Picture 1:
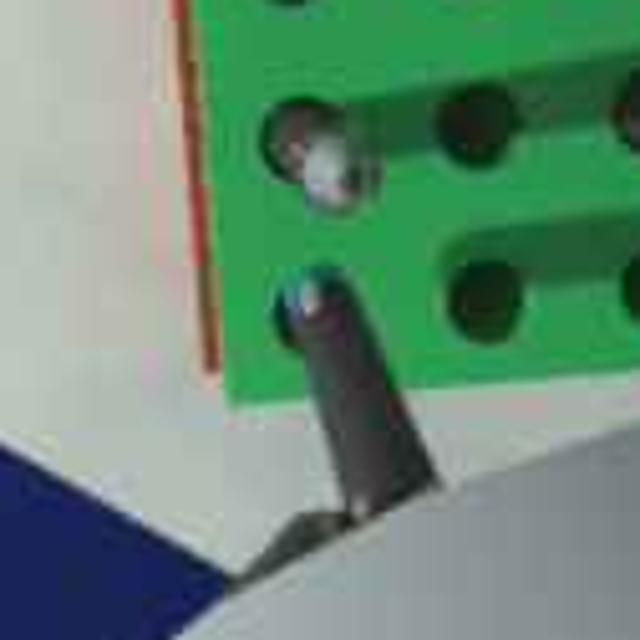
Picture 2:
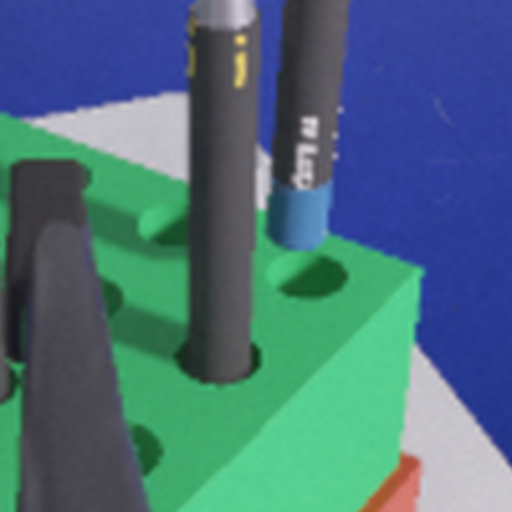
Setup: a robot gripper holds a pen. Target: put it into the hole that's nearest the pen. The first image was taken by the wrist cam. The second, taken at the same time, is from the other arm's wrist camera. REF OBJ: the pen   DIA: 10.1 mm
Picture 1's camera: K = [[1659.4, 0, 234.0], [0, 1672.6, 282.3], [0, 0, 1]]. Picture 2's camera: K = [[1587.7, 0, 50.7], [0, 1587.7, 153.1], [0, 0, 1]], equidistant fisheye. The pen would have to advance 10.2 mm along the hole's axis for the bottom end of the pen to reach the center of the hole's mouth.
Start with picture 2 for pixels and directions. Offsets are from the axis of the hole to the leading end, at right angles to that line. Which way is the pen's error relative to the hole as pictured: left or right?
Left
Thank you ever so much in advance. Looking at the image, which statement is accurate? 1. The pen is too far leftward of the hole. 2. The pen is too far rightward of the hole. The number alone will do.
1
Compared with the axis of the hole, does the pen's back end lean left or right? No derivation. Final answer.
right
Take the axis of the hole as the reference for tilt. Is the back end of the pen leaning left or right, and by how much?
Right, 2°
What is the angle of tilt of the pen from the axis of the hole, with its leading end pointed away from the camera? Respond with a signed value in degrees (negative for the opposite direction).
-5
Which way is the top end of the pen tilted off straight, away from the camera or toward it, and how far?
Away from the camera, 5 degrees
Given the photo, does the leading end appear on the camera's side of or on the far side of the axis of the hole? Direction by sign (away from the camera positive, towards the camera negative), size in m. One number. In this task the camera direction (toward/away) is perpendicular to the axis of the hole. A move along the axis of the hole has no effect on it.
-0.0045
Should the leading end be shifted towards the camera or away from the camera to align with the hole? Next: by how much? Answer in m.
away, 0.0045 m
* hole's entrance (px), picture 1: (316, 316)
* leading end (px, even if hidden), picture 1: (319, 293)
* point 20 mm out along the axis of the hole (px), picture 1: (327, 339)
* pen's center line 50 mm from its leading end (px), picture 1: (355, 394)
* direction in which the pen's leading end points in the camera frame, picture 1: [-0.04, -0.23, 0.97]
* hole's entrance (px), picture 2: (307, 275)
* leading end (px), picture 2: (294, 239)
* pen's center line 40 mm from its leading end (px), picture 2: (315, 11)
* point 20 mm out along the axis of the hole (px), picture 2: (312, 175)
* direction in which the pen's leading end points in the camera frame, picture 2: [-0.01, 0.89, 0.45]
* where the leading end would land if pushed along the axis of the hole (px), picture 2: (291, 289)
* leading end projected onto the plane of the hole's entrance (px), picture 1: (314, 283)
